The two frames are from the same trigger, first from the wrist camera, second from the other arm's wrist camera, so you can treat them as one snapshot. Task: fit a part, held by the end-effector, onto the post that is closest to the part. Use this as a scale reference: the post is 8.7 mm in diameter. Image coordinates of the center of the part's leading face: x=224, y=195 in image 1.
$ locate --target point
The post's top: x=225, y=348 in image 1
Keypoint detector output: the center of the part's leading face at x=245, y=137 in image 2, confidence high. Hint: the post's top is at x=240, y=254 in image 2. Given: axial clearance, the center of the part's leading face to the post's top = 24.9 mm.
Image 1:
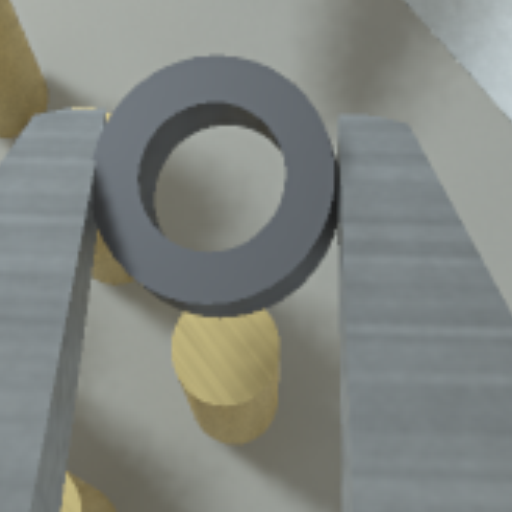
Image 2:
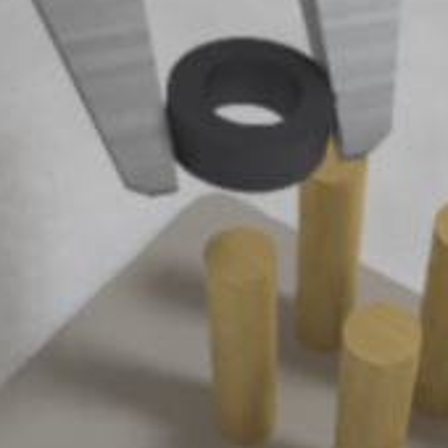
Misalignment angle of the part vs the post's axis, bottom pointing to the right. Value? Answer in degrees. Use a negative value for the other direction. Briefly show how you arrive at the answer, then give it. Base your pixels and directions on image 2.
Bottom at x=245, y=137
10 mm back along its center line: x=256, y=54
If it were straight, that would be at x=243, y=56
The difference has a component of 13.1 px to the right
At about 11.09 px/mm, that's 13.1 / 11.09 = 1.2 mm
Its upper end leans asin(1.2 / 10) = 7° that way, so its bottom points to the left
Answer: -7
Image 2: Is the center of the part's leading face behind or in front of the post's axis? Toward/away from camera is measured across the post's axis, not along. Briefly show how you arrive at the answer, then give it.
Bottom at x=245, y=137, post at x=240, y=254
Gap along the axis ≈ 24.9 mm
Pushed straight on, it lands at x=250, y=297
Its miss has a component of 43.1 px toward the viewer
Scale that way ≈ 6.65 px/mm
Offset = 43.1 / 6.65 = 6.5 mm
Answer: In front
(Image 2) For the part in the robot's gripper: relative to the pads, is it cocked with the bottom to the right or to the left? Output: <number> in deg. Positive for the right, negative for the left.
-7
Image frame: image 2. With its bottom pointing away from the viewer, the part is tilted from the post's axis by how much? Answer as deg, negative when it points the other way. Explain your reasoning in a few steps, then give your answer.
Bottom at x=245, y=137
10 mm back along its center line: x=256, y=54
If it were straight, that would be at x=243, y=56
The difference has a component of 2.0 px away from the viewer
At about 7.22 px/mm, that's 2.0 / 7.22 = 0.3 mm
Its upper end leans asin(0.3 / 10) = 2° that way, so its bottom points toward the viewer
Answer: -2
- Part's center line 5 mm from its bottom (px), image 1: x=213, y=178
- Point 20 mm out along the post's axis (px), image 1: x=218, y=307
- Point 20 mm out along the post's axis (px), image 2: x=235, y=129
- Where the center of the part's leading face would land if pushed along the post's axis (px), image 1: x=232, y=263
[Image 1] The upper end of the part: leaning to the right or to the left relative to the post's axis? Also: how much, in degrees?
7° left
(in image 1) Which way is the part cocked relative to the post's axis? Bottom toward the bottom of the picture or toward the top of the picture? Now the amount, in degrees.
0°
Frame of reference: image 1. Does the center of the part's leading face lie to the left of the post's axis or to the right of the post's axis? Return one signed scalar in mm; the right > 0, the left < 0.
+0.5
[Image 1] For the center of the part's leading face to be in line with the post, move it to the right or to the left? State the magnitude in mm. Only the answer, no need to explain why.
0.5 mm left
